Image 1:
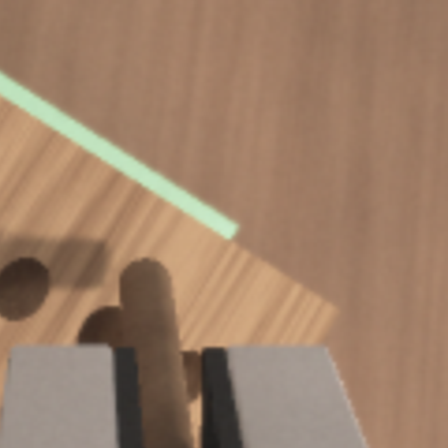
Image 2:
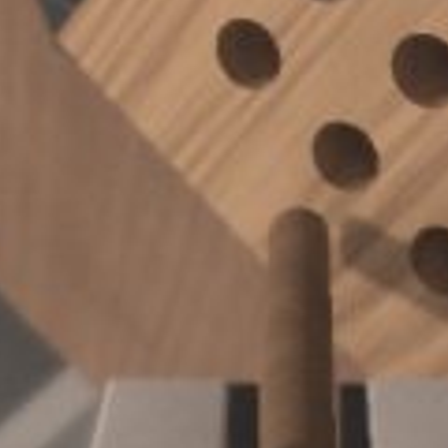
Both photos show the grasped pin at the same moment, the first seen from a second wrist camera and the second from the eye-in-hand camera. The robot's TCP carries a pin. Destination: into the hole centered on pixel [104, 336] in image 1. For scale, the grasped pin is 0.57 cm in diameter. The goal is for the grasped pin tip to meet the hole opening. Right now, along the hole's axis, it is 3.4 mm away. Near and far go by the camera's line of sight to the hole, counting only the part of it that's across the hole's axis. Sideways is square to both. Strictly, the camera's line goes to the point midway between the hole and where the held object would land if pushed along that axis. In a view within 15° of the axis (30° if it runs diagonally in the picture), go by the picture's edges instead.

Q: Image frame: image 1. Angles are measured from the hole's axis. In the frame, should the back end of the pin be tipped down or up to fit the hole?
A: up
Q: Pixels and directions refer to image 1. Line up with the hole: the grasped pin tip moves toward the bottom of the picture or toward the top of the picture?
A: Down
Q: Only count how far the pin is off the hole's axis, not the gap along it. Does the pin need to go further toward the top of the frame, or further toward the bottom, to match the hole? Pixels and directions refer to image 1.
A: Further toward the bottom
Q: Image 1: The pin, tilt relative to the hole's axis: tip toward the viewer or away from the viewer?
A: Away
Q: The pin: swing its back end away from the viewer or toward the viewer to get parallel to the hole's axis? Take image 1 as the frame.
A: Away
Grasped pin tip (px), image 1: x=145, y=281
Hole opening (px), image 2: x=345, y=157
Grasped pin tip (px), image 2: x=298, y=232
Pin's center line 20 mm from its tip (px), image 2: x=298, y=348
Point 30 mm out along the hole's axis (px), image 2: x=163, y=301
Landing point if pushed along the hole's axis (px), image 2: x=316, y=218
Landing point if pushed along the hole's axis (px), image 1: x=128, y=270
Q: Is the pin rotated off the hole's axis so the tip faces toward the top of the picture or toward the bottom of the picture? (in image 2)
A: Up
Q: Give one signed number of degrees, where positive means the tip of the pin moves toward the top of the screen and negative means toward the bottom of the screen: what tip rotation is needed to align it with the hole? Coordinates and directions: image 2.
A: -22
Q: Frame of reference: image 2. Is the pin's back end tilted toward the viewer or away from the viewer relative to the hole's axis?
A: Toward
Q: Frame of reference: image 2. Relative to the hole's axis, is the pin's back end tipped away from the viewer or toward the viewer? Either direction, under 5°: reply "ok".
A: Toward
